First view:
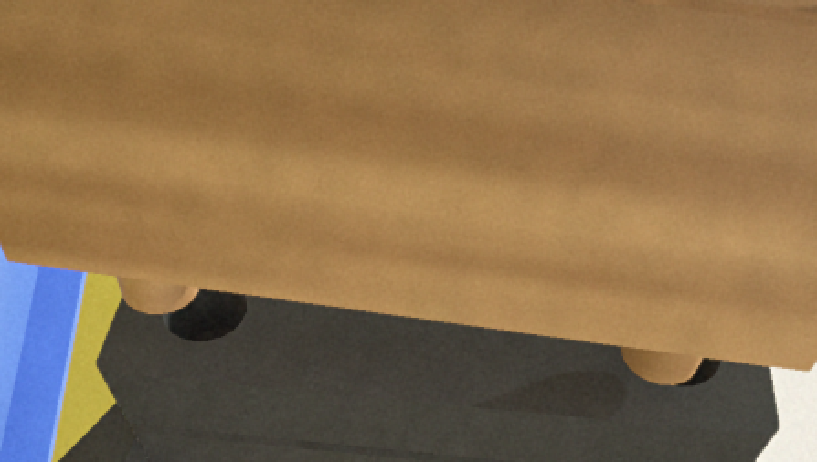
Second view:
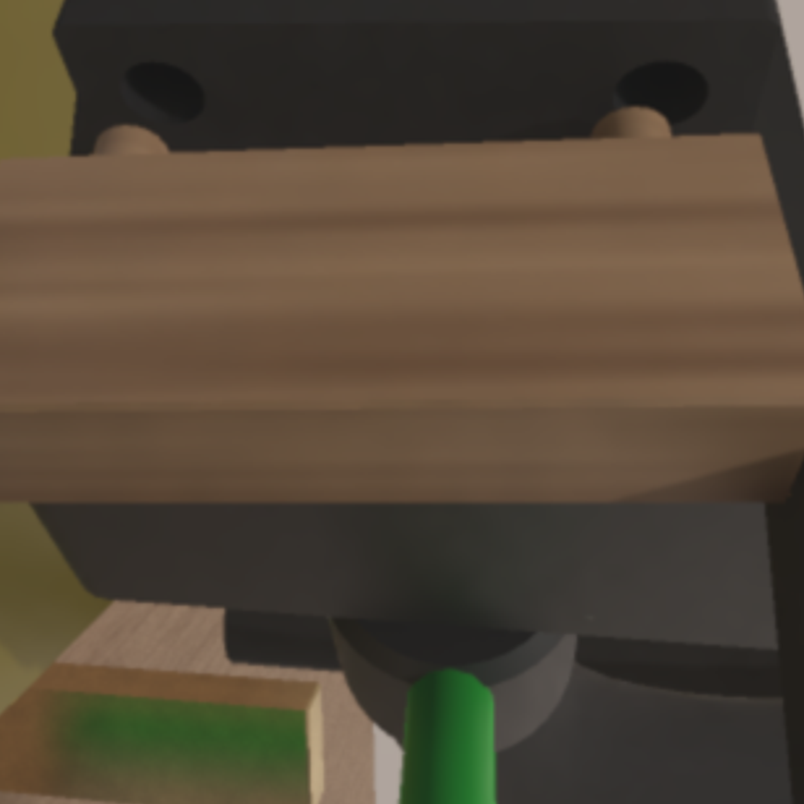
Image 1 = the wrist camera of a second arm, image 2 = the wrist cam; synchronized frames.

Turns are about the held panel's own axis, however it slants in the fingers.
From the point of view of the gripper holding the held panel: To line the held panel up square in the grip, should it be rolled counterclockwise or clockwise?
Clockwise

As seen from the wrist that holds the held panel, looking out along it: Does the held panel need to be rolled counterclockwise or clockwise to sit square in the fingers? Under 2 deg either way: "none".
Clockwise

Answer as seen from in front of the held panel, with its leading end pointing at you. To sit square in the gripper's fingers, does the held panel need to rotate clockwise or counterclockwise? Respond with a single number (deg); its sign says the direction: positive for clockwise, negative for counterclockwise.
-6.3
